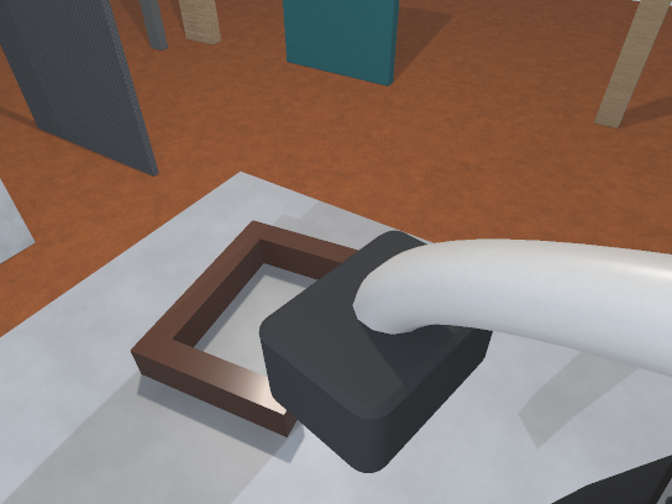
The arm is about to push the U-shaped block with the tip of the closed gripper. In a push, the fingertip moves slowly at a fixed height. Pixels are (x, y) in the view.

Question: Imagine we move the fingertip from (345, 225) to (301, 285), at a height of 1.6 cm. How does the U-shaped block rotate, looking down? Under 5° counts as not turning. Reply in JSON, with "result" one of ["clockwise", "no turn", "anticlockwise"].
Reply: {"result": "clockwise"}
